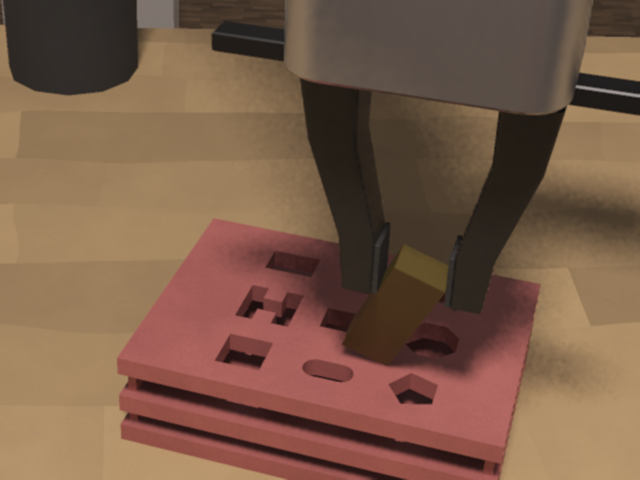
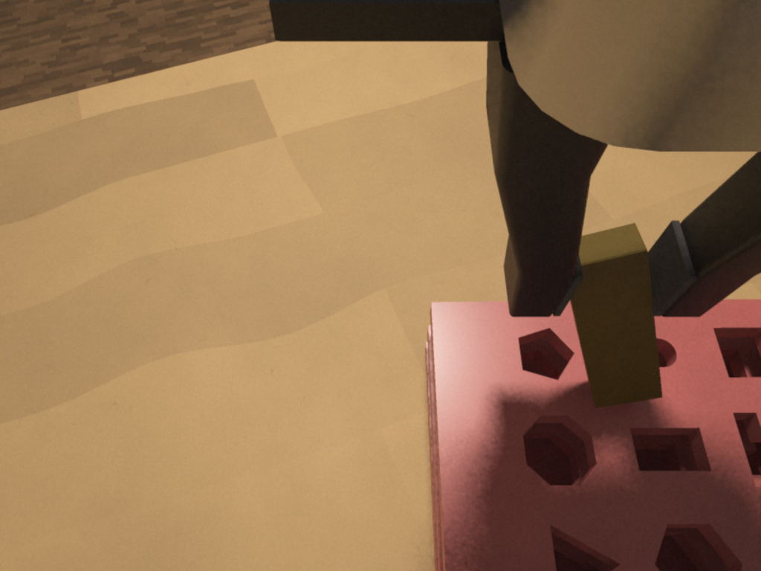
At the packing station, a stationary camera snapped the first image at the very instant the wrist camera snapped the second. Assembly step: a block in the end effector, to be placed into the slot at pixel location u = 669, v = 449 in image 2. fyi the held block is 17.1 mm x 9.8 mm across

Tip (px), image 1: (368, 344)
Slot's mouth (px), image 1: (349, 322)
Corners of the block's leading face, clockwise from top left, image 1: (350, 322), (395, 344), (386, 367), (341, 345)
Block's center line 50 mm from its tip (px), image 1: (421, 271)
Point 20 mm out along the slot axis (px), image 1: (353, 276)
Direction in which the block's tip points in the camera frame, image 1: [-0.29, 0.51, 0.81]
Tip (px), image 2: (624, 389)
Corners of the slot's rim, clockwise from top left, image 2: (630, 428), (699, 427), (711, 470), (639, 471)
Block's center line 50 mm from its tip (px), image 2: (601, 254)
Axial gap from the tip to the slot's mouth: 4 mm
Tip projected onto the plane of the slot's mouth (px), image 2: (618, 394)
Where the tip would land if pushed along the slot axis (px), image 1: (367, 354)

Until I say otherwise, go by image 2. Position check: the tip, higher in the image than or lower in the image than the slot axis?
Higher

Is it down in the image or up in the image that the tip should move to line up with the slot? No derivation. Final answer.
Down

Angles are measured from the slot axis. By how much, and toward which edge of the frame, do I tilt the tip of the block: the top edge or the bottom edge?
18.0° toward the top edge

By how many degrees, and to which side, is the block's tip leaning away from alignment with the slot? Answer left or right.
20.0 degrees, right

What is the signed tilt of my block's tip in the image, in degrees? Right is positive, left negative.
20.0°

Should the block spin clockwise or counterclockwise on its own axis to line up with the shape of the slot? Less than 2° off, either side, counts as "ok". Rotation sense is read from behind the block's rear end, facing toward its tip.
ok

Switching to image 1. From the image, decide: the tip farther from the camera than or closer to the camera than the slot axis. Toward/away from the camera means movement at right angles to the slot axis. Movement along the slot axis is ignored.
Closer

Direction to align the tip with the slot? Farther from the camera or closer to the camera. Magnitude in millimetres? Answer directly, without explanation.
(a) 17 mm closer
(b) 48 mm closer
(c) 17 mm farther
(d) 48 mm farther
c
